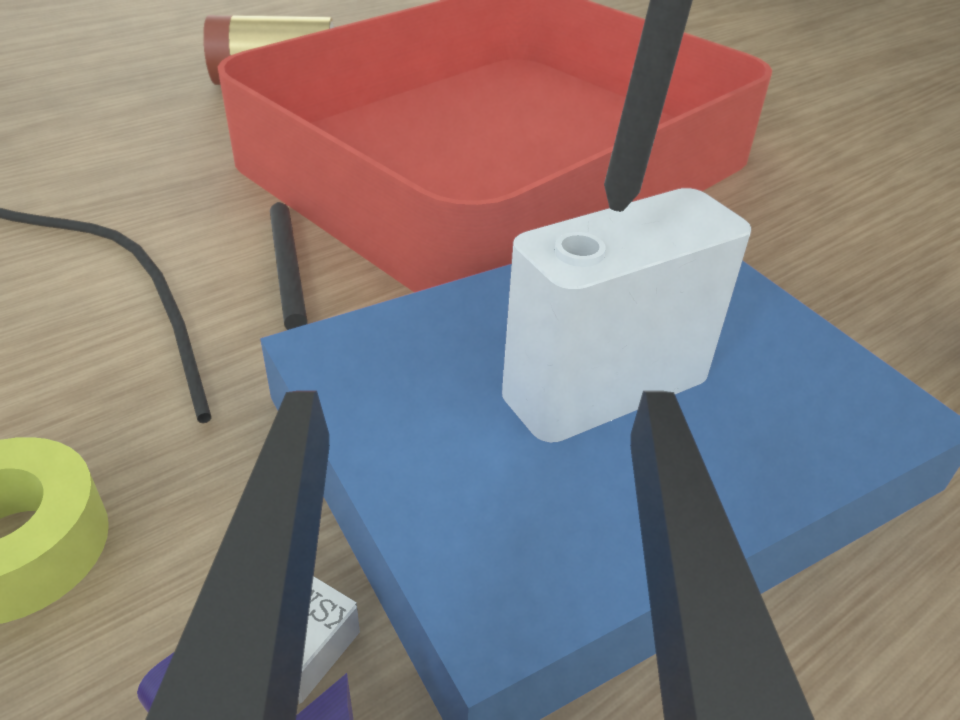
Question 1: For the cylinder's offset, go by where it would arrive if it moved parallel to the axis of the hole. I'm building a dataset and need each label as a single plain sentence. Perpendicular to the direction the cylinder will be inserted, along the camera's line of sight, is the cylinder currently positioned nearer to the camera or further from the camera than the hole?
It is positioned nearer to the camera.
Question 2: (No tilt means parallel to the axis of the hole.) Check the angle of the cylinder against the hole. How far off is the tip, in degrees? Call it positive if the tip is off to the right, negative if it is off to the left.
-5°
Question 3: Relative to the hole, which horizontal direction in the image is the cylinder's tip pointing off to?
Left
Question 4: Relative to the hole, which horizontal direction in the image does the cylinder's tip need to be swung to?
Right
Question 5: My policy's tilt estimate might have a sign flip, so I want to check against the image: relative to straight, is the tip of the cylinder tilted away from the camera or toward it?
The tip is tilted toward the camera.
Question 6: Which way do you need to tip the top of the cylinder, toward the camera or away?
toward
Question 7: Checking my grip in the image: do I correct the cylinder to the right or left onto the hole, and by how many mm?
Left, 6.4 mm
